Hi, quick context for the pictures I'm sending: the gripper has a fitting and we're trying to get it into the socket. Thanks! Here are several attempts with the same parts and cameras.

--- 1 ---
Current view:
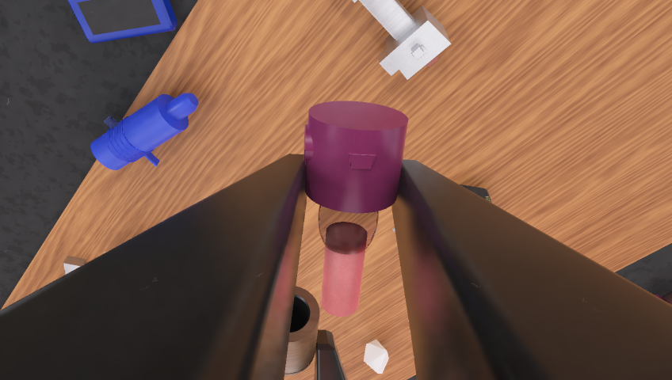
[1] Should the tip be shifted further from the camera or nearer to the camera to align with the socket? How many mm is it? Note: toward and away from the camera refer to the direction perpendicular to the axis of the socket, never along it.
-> Nearer, 2.9 mm
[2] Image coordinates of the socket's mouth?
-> (289, 312)
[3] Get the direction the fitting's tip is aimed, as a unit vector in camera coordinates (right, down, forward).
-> [-0.07, 0.90, 0.43]

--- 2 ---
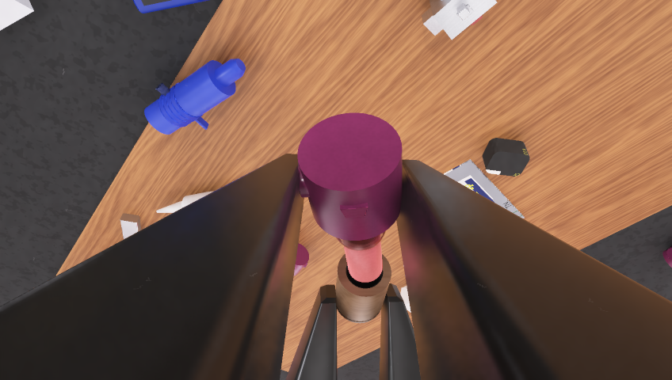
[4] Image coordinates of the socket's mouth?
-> (364, 271)
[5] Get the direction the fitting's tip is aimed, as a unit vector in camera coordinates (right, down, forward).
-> [0.12, 0.61, 0.79]

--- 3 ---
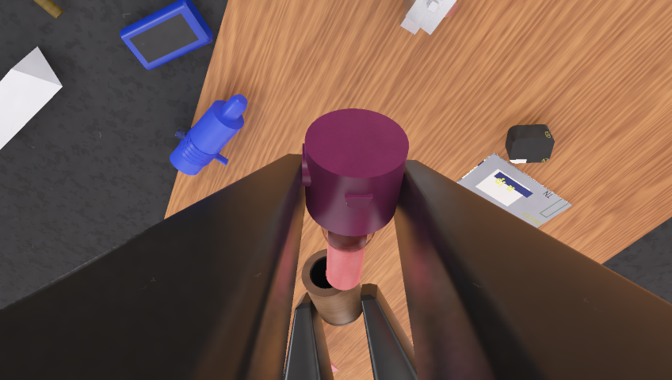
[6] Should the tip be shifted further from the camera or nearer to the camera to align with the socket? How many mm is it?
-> Further, 5.1 mm
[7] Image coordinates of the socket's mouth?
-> (327, 271)
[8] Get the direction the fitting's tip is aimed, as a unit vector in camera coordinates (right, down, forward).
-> [-0.04, 0.68, 0.73]

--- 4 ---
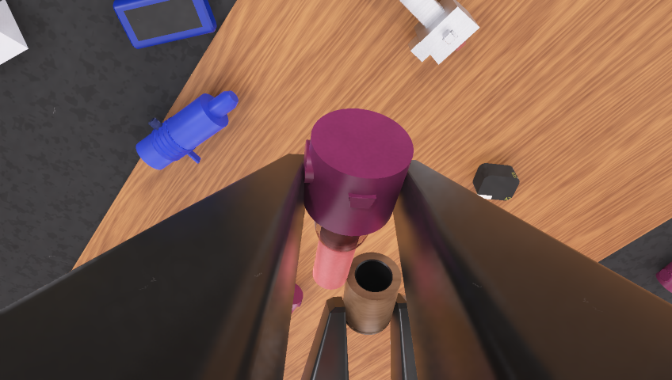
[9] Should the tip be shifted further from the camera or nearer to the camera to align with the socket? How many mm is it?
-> Further, 2.4 mm
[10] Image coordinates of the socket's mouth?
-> (373, 275)
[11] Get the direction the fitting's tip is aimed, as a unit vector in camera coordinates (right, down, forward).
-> [-0.14, 0.67, 0.73]

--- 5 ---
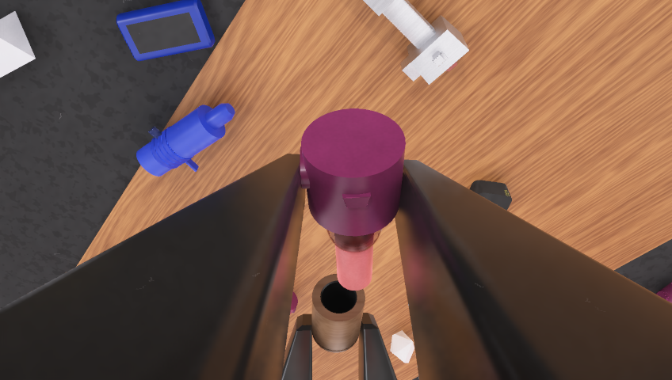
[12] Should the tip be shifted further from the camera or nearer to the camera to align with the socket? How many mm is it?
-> Nearer, 1.7 mm
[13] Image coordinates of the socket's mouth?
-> (338, 296)
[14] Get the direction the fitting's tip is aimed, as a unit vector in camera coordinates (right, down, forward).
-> [0.04, 0.68, 0.73]

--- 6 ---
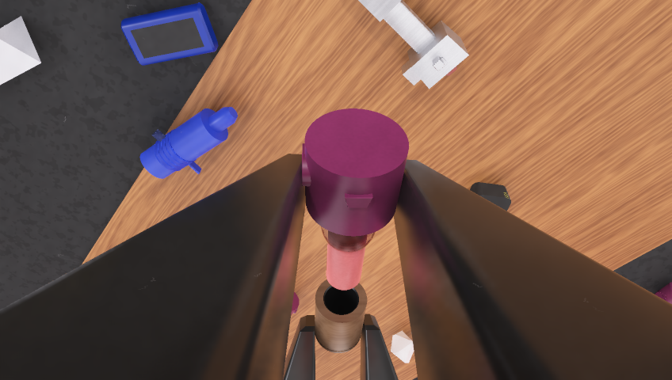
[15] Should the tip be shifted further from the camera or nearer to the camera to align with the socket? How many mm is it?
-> 0.0 mm
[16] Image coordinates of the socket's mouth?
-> (341, 298)
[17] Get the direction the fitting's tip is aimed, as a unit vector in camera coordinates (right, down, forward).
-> [-0.04, 0.68, 0.73]
